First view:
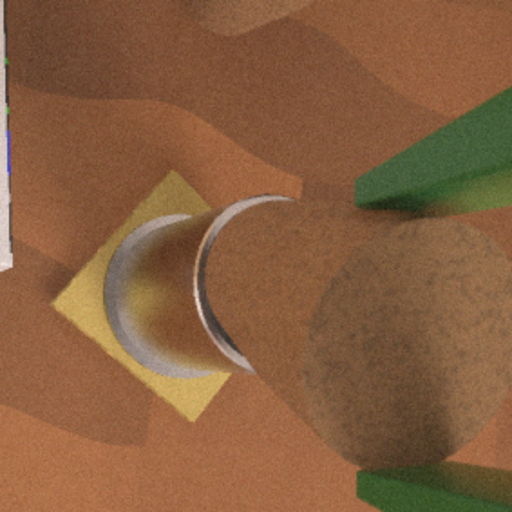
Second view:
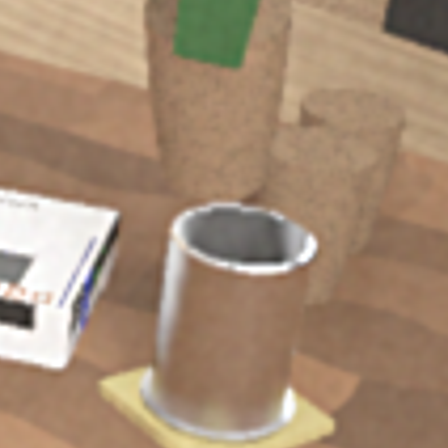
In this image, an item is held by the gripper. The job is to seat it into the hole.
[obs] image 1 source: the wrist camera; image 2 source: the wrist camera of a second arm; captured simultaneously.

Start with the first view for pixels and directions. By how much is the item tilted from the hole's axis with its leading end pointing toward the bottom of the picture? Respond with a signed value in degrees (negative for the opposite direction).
-15
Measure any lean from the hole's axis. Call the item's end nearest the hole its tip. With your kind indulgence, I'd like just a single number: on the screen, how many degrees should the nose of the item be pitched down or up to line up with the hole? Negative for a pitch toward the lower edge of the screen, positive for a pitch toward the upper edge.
-15°
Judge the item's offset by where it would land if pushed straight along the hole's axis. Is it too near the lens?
Yes
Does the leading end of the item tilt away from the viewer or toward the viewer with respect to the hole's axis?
away
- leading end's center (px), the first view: (276, 275)
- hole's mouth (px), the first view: (280, 285)
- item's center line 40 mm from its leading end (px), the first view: (416, 348)
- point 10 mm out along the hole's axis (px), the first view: (309, 281)
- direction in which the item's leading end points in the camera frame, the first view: [-0.47, -0.31, 0.82]
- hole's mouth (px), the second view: (243, 236)
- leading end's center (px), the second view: (214, 168)
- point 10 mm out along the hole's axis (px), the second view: (250, 195)
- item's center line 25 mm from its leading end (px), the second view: (216, 74)
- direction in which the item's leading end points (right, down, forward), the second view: [0.08, 0.72, 0.69]
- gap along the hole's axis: 14.5 mm
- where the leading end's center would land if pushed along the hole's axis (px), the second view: (205, 228)
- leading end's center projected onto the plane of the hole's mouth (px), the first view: (234, 281)
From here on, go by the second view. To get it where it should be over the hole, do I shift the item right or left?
right
